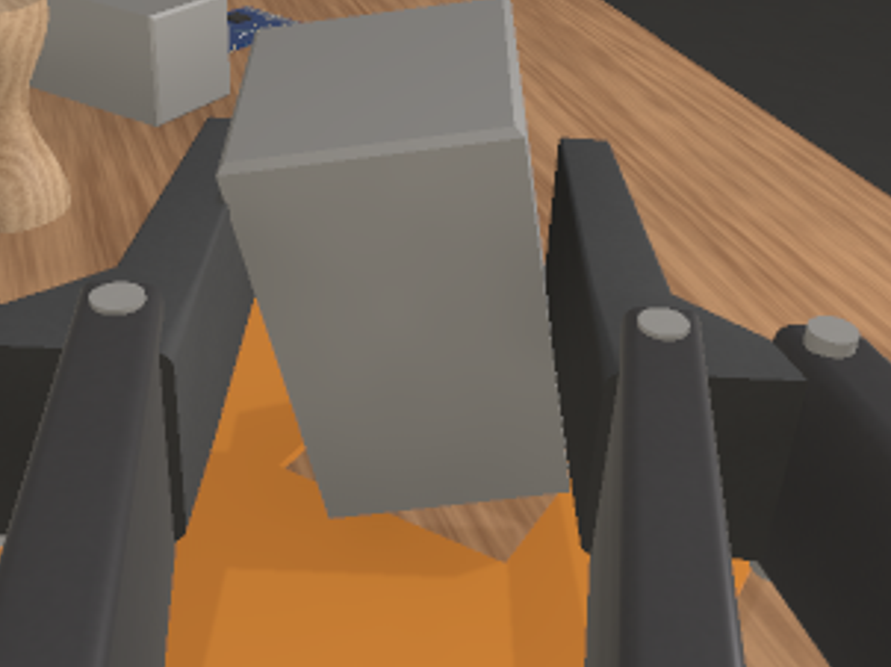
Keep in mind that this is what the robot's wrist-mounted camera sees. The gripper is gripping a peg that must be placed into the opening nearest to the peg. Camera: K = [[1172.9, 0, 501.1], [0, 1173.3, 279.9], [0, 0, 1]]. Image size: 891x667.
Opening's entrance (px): (452, 442)
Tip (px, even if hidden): (449, 422)
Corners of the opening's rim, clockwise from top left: (277, 465), (411, 347), (613, 421), (505, 563)
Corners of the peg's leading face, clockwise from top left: (351, 363), (547, 340), (563, 492), (337, 517)
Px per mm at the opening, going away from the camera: 4.2
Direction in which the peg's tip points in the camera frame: [0.12, 0.77, 0.62]
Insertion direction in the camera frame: [-0.08, 0.86, 0.50]
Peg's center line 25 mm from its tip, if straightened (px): (460, 269)
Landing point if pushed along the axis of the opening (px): (446, 461)
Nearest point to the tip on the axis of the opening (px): (455, 404)

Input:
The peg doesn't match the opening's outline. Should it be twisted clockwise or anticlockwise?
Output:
clockwise

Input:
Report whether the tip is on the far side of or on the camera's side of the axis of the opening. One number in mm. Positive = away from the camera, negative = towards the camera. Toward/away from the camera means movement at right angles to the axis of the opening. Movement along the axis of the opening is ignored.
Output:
-4

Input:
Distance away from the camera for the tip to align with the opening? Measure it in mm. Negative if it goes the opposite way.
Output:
4

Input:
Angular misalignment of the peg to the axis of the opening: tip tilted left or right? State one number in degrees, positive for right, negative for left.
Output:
11.3

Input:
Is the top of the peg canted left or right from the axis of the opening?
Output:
Left

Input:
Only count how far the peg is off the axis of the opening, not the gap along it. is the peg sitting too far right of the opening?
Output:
no

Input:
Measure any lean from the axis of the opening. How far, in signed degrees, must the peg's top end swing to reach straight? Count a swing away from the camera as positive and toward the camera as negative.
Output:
+9.0°

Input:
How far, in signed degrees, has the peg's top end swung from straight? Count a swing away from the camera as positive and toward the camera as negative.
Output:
-9.0°
